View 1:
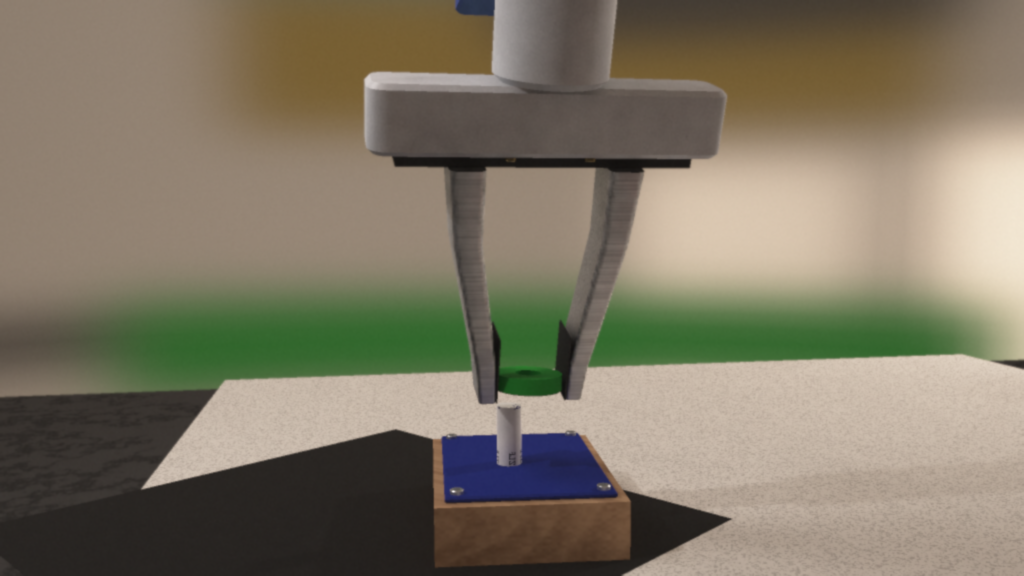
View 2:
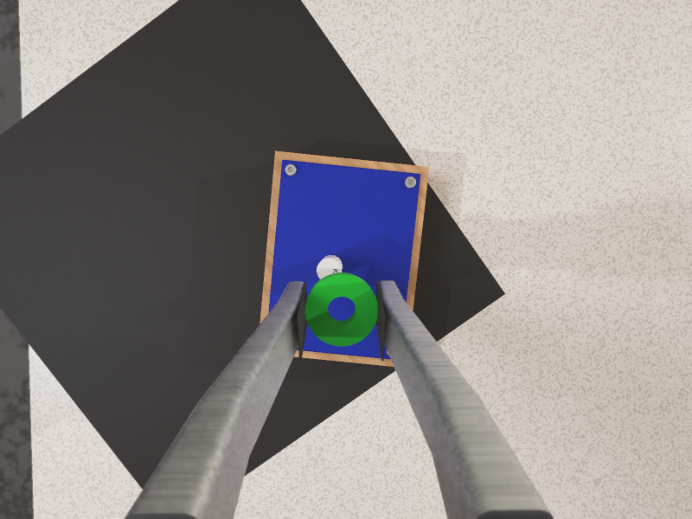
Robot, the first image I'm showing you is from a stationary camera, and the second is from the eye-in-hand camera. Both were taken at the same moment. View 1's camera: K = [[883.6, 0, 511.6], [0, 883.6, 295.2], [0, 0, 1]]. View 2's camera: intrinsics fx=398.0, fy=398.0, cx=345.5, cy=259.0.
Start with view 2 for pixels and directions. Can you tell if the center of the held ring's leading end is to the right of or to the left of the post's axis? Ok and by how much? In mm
right, 6.0 mm

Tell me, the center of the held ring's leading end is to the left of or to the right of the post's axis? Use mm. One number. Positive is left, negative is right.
-6.0

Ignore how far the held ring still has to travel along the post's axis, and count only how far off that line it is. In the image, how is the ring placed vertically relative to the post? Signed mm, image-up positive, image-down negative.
-15.9 mm

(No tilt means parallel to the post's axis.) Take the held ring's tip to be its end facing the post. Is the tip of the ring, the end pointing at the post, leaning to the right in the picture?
No

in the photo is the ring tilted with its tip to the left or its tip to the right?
left

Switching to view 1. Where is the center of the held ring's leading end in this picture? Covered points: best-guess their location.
(527, 388)

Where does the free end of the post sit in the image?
(508, 404)

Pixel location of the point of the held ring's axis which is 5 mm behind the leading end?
(527, 378)

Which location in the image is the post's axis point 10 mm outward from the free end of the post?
(508, 385)

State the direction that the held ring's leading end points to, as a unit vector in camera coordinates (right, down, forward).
[-0.04, 0.99, 0.11]

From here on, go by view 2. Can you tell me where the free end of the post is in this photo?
(329, 270)

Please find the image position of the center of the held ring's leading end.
(341, 307)

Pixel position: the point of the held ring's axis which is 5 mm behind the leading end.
(341, 309)

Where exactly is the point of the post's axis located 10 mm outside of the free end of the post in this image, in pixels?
(328, 272)

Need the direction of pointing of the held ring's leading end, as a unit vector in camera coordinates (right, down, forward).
[-0.04, -0.08, 1.00]

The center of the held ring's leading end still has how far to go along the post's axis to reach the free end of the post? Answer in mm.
11.0 mm

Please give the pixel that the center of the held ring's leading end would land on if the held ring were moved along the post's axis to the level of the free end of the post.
(341, 303)

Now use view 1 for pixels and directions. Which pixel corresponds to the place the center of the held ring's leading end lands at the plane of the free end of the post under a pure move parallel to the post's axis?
(527, 411)
